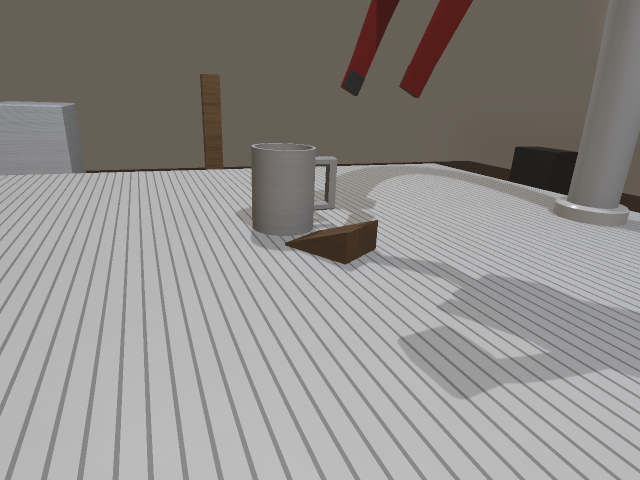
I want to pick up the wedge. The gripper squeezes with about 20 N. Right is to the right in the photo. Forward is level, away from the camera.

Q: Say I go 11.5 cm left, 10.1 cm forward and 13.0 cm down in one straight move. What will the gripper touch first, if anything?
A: The mug
